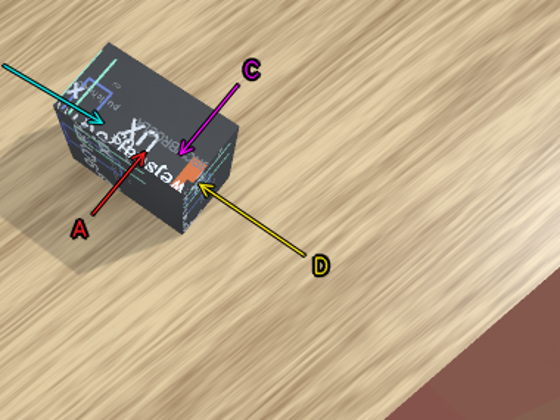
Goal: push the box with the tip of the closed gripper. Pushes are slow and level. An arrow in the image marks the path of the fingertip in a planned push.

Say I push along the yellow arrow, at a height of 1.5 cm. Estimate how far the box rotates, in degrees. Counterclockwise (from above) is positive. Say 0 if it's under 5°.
0
